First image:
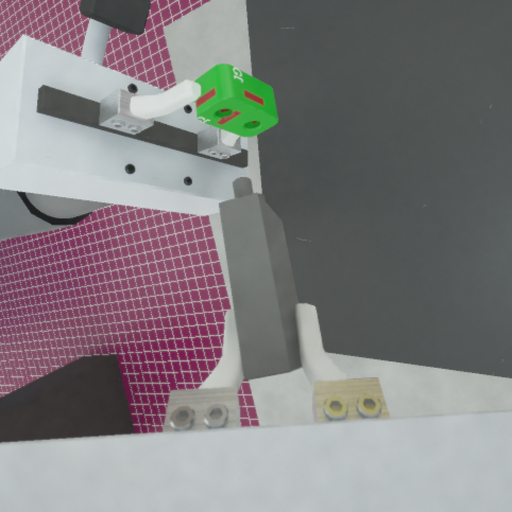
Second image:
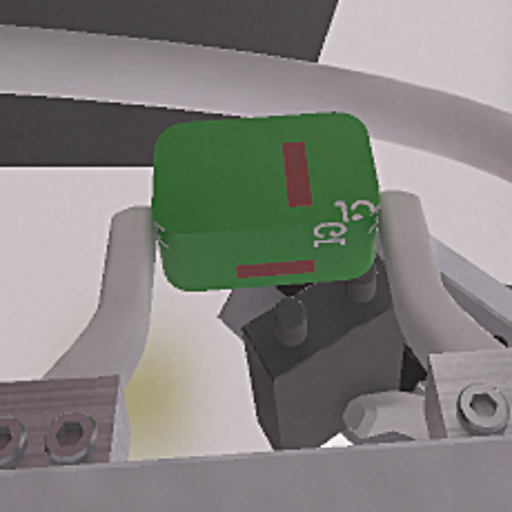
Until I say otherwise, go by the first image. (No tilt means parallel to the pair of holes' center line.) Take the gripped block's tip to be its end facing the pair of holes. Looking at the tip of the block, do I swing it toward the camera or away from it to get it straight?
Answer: Toward

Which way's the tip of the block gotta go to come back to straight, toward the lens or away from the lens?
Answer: Toward

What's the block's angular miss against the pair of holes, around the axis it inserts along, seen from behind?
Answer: 26 degrees clockwise

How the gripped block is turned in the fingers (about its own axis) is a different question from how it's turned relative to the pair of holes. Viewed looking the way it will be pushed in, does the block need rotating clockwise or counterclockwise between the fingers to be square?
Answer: clockwise

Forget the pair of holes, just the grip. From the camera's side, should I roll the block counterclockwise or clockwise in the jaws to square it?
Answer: clockwise

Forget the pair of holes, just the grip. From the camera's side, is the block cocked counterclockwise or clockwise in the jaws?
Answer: counterclockwise

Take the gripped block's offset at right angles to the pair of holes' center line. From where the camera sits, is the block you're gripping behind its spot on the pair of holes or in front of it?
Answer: In front

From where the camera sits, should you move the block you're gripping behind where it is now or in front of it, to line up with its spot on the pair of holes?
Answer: Behind

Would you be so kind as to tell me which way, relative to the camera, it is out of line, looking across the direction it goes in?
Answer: Toward the camera
